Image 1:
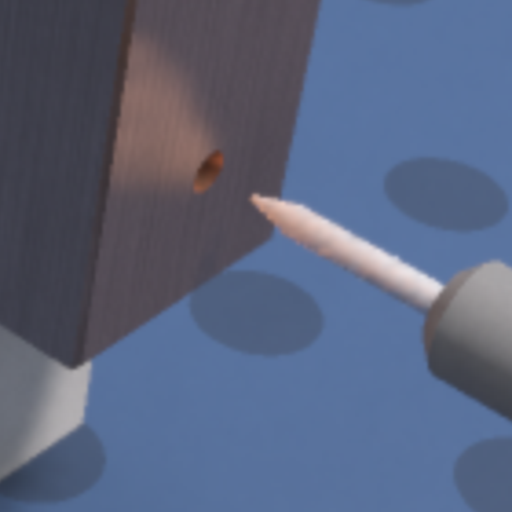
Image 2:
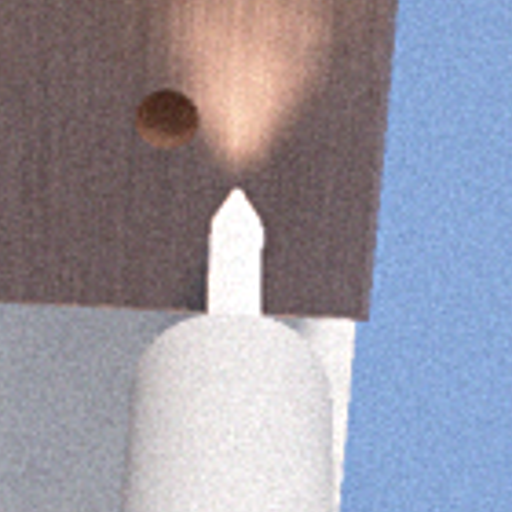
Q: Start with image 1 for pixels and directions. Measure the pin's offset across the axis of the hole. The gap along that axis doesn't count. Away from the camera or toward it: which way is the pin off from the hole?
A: away
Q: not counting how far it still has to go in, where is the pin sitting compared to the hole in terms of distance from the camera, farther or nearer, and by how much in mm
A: farther, 6.0 mm
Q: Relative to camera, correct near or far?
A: Near
